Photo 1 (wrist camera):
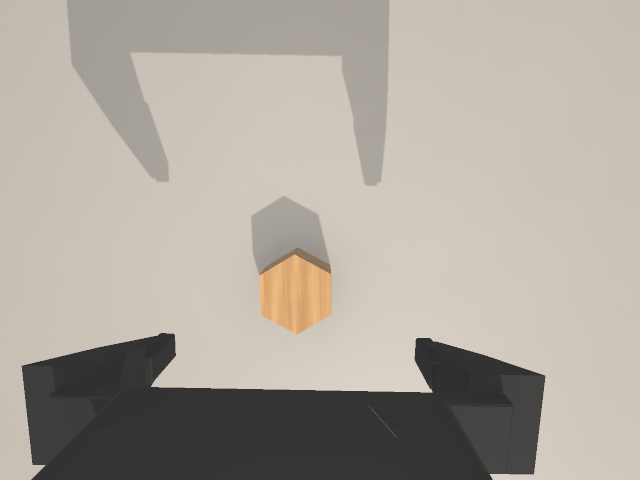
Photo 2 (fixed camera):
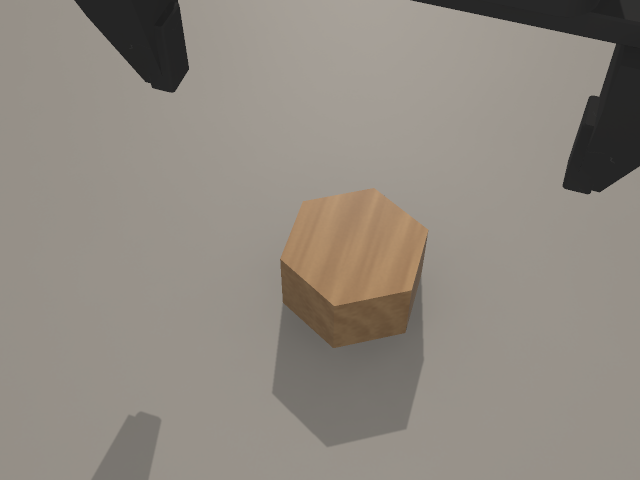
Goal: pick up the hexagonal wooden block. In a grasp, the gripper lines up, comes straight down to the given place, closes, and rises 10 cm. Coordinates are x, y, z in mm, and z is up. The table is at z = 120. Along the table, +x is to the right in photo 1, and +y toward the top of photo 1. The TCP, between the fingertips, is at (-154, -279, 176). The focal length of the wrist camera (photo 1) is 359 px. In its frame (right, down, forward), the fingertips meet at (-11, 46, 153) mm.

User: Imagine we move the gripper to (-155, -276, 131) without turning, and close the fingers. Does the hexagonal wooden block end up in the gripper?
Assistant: Yes.

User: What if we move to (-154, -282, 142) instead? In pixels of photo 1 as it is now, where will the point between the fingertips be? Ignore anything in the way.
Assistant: (300, 323)

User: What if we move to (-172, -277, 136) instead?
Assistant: (266, 311)

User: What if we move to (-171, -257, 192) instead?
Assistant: (246, 309)

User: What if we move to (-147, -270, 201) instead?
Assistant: (309, 353)
